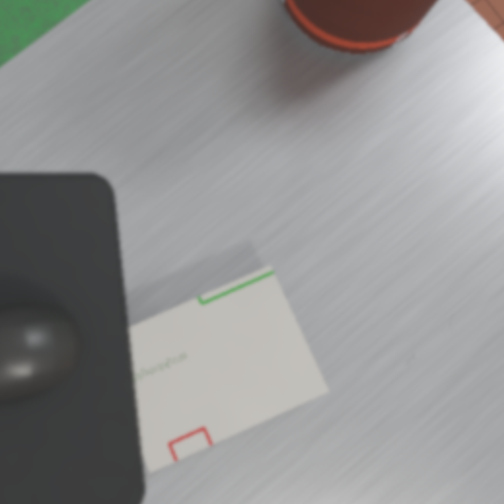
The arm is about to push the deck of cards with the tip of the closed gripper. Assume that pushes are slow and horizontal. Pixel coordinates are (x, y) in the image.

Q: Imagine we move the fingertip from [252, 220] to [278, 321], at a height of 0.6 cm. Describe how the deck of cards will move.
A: It slides, and turns clockwise by about 30° (seen from above).
